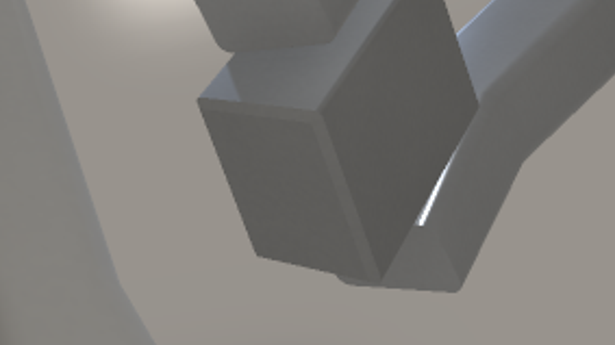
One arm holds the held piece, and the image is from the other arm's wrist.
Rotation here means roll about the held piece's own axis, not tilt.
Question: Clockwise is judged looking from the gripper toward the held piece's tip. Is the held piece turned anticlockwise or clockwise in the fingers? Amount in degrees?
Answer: 8° anticlockwise
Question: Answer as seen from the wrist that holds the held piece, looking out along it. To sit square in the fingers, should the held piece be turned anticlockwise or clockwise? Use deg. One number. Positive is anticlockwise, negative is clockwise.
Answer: -8
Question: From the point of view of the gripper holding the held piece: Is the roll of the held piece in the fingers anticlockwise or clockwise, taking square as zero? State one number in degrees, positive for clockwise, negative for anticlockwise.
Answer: -8
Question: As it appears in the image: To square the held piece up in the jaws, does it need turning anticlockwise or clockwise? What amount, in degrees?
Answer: 8° anticlockwise
